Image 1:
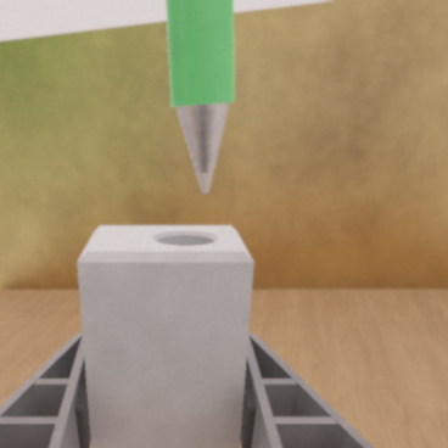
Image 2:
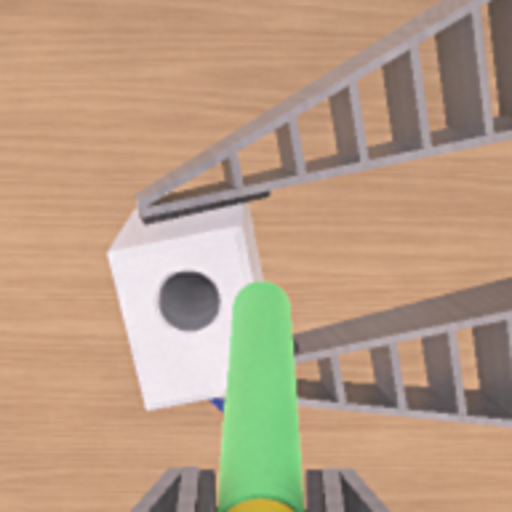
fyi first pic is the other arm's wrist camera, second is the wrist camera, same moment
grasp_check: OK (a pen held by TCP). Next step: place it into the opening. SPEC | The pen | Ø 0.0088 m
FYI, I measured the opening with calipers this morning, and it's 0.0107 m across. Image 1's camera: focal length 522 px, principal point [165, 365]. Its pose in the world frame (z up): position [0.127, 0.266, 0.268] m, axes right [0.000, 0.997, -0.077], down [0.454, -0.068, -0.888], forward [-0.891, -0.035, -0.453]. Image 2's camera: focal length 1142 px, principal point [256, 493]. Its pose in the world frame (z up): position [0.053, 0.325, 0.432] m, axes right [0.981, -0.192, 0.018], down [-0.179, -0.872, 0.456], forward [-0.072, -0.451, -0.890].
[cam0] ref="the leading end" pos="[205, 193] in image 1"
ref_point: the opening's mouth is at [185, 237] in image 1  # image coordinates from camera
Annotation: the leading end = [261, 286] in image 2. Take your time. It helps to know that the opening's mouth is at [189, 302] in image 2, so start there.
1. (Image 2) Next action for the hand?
Swing the pen's tail end 4° toward the top of the picture, pivoting on its leading end. Move the pen 12.2 mm to the left and 4.8 mm toward the bottom of the picture. Then push it straight in.
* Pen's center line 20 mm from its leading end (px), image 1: [200, 35]
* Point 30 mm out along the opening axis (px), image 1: [188, 41]
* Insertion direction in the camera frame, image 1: [0.00, 0.89, 0.45]
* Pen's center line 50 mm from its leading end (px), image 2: [260, 406]
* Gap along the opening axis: 9.6 mm
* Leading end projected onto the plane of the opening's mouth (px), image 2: [261, 274]
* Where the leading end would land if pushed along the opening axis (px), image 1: [203, 256]
